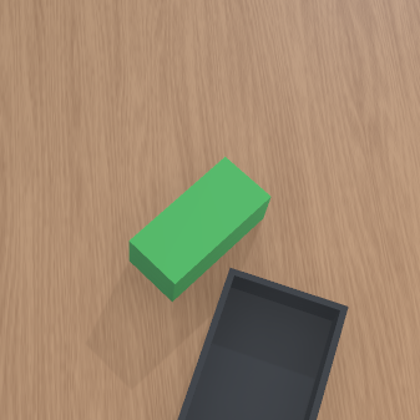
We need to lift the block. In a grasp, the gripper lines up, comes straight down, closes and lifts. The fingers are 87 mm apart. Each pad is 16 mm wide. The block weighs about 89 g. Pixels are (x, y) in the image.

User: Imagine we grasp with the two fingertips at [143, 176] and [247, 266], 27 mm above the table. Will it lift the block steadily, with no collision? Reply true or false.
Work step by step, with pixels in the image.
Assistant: Way in: clear.
The fingers overlap it by 4 mm from their tips.
Width at the pads: 38 mm
Once gripped, the pads press on it head-on.
Weight: about 89 g
Center of mass: [198, 229], 2 mm horizontally from the middle of where it's gripped
The pads can hold that.
Answer: true
